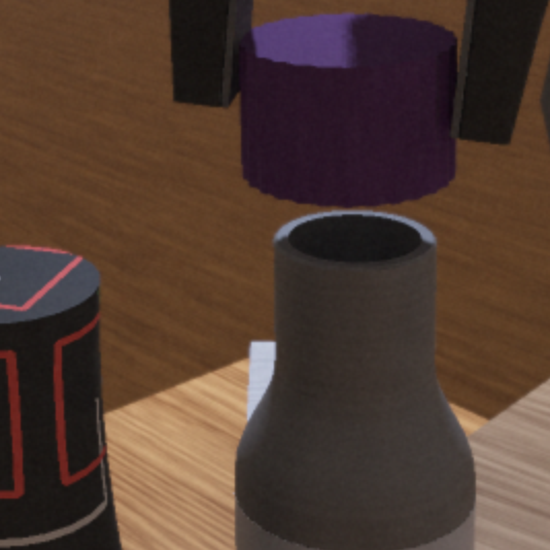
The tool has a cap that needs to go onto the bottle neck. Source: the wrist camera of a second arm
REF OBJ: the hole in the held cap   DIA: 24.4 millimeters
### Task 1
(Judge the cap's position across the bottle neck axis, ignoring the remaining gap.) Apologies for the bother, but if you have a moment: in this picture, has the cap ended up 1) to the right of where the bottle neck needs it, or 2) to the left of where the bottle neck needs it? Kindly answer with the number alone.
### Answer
2
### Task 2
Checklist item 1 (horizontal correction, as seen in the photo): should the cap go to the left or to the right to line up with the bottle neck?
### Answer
Right
